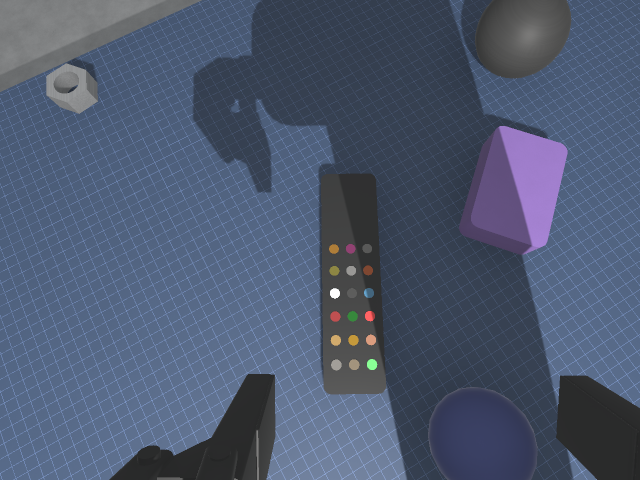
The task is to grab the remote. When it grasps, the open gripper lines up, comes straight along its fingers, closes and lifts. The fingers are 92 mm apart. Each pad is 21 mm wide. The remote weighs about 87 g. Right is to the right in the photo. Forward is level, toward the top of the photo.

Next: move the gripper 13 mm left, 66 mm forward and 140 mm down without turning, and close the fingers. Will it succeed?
Yes
